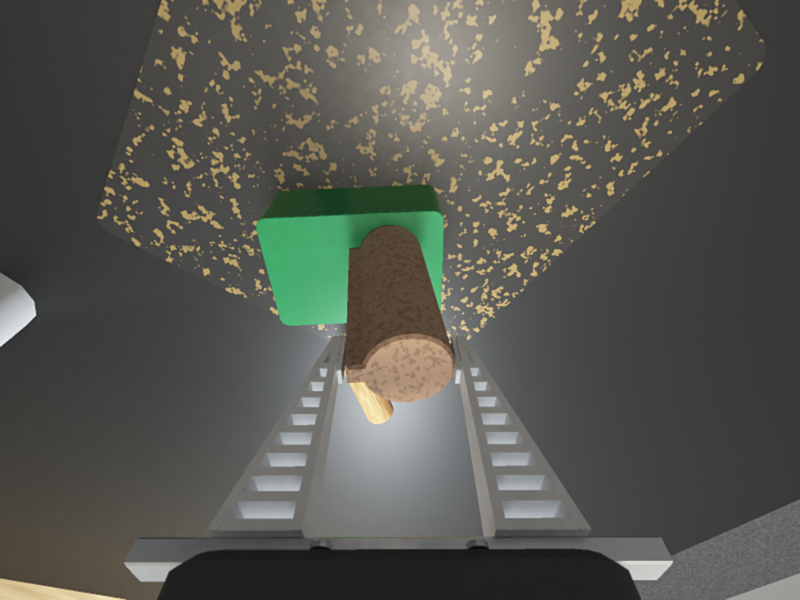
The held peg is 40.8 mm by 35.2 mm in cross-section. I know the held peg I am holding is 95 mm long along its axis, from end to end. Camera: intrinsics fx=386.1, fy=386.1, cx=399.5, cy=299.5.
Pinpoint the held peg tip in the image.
[390, 253]
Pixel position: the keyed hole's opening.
[390, 253]
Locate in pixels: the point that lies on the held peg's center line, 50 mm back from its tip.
[398, 303]
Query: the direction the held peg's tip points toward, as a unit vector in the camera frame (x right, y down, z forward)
[-0.09, -0.57, 0.82]
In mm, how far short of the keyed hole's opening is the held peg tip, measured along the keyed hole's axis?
2.9 mm
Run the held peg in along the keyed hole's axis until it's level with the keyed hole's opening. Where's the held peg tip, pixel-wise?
[390, 250]
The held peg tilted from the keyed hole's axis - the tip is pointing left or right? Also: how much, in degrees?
Left, 4°
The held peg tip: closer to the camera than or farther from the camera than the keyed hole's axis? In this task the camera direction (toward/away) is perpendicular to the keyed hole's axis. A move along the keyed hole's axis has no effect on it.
Closer
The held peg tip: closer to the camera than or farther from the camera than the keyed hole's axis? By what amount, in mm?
Closer, 1.9 mm
